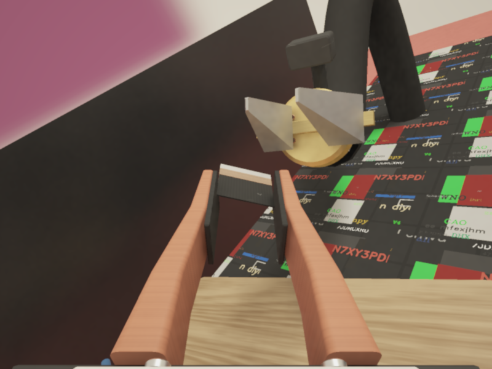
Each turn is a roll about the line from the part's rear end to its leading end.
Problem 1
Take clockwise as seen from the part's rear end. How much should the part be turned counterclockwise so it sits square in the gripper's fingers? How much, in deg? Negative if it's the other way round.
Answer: 15
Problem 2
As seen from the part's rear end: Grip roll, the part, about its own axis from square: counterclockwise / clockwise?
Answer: Clockwise
